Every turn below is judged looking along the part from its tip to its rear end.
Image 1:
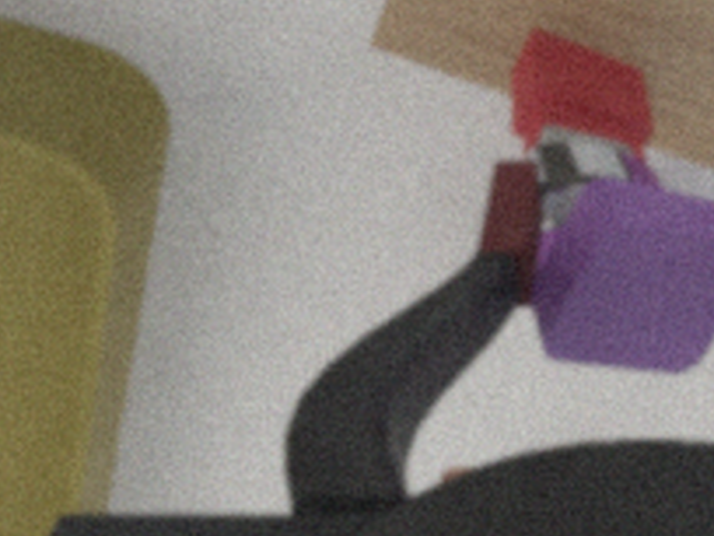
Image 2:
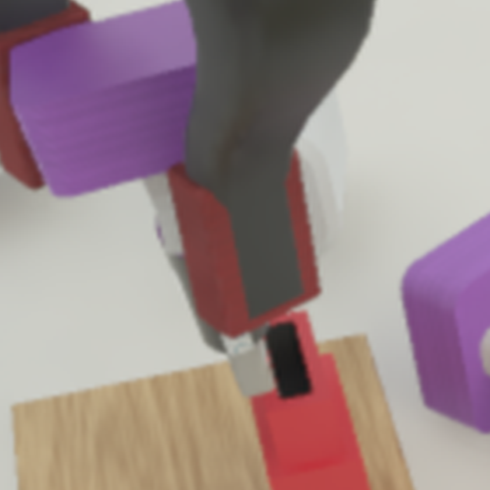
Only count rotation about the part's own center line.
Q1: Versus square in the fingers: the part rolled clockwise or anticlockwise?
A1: anticlockwise

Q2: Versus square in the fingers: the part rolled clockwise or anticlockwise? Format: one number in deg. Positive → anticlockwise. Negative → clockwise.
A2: 27
